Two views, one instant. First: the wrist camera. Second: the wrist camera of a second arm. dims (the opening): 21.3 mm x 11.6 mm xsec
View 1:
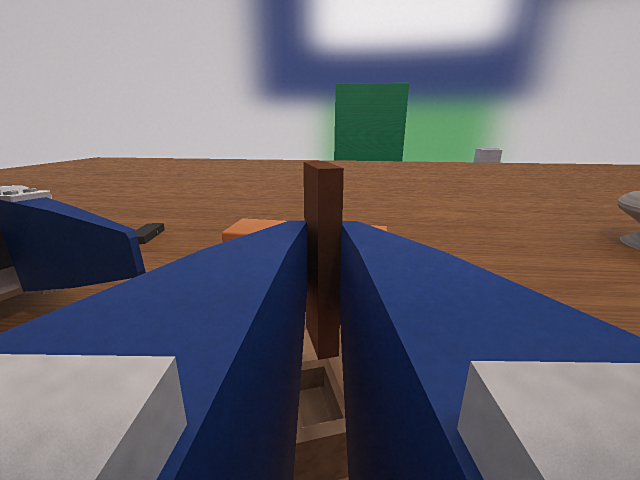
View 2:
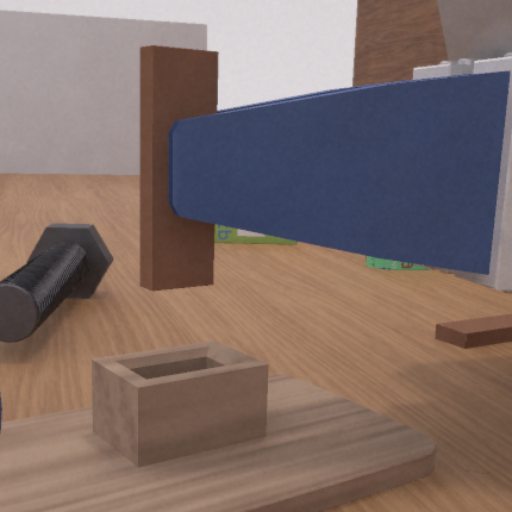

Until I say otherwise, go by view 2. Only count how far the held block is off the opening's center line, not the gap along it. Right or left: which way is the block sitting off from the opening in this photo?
left
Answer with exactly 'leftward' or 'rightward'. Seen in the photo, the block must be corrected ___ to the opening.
rightward
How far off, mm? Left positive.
0.8 mm
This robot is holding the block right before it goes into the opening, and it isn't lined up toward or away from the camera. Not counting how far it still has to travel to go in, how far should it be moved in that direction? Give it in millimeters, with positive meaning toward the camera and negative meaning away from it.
+1.7 mm
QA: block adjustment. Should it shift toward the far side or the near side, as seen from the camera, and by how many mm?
Near side, 1.7 mm
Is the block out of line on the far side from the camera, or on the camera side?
On the far side from the camera, 1.7 mm.
